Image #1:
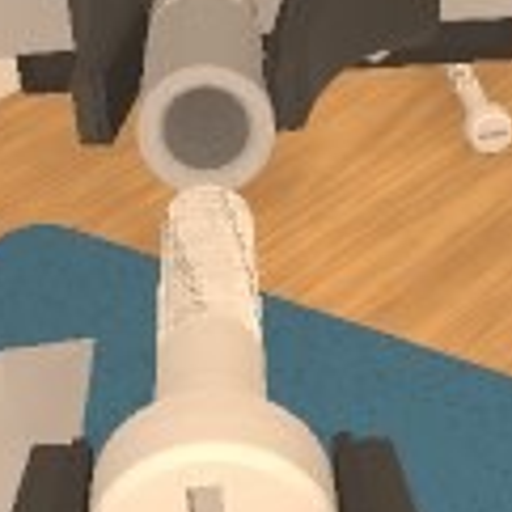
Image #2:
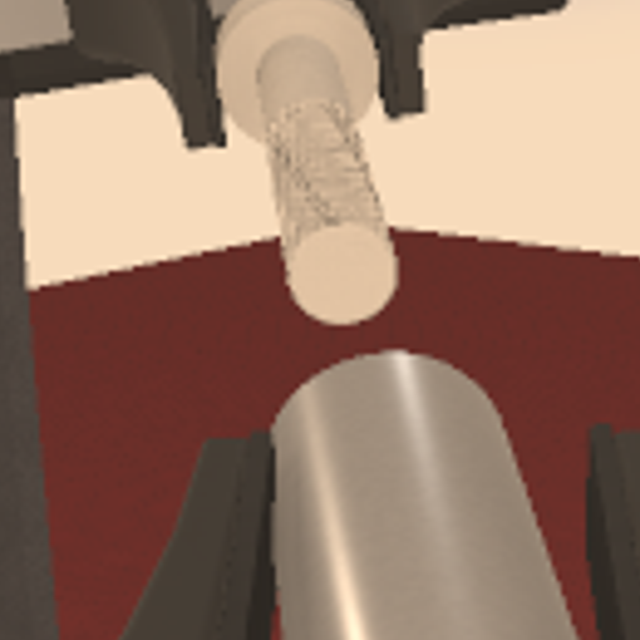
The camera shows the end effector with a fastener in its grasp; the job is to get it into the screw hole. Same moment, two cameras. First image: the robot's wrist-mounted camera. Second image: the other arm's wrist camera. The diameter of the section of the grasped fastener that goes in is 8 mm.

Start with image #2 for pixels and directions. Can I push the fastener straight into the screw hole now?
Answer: Yes. It's lined up and straight, so guide it straight in.
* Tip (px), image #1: [207, 224]
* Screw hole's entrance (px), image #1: [205, 131]
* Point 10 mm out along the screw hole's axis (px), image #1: [206, 163]
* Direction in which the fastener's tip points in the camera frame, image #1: [-0.01, -0.46, 0.89]
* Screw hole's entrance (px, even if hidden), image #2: [386, 462]
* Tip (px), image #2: [343, 276]
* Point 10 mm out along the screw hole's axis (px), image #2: [368, 383]
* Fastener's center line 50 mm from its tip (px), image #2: [295, 63]
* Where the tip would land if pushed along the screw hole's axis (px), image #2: [386, 462]
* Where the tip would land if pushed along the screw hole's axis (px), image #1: [205, 131]
